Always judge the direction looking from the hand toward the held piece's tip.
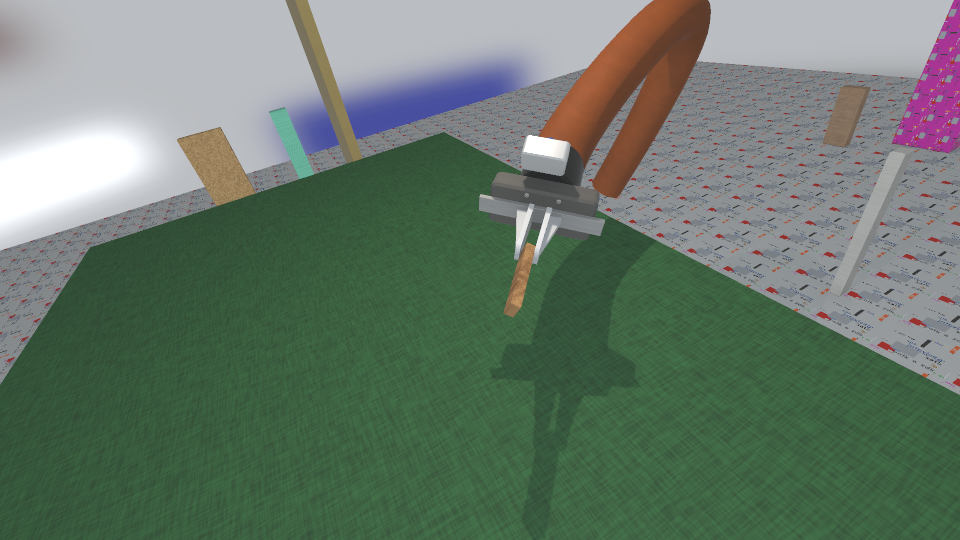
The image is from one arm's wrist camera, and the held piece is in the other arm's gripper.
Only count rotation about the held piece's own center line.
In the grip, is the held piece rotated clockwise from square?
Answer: No
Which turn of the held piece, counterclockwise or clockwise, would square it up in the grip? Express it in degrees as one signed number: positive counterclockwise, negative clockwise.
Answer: -18
